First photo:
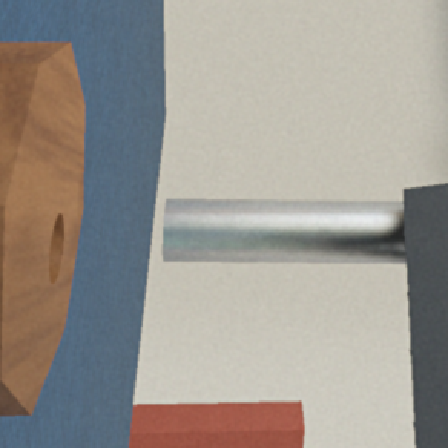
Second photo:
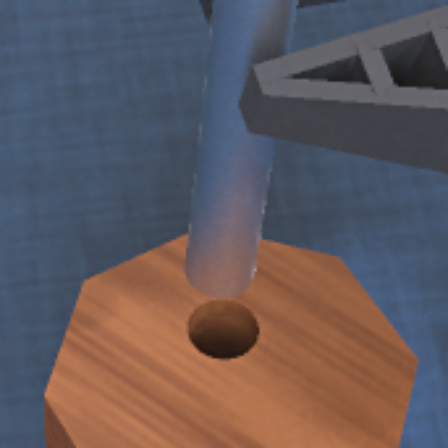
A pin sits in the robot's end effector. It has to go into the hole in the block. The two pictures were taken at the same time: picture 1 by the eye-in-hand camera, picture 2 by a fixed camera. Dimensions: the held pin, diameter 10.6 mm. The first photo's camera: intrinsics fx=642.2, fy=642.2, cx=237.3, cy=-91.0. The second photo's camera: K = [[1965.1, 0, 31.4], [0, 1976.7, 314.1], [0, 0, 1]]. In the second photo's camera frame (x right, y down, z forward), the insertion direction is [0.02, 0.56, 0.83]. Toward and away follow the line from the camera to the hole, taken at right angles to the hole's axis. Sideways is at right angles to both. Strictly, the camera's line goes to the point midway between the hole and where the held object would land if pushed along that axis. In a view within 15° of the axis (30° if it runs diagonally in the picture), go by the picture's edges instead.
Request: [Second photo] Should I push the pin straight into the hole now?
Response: Not yet. Move the pin 2 mm right and 2 mm away from the camera. Then guide it straight in.
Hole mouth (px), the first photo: [57, 247]
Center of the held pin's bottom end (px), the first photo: [165, 229]
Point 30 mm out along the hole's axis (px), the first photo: [221, 246]
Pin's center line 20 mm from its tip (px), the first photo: [272, 230]
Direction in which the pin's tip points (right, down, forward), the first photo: [-1.00, -0.02, -0.02]
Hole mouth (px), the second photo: [223, 329]
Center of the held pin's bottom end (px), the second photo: [219, 269]
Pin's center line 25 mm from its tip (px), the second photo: [233, 165]
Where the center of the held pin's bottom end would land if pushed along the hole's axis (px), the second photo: [212, 340]
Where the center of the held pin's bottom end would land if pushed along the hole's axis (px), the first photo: [58, 230]
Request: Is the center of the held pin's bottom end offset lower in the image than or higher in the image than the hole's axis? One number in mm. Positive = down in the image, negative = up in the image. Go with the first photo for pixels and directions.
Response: -3
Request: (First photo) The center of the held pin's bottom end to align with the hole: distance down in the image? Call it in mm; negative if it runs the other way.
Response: +3
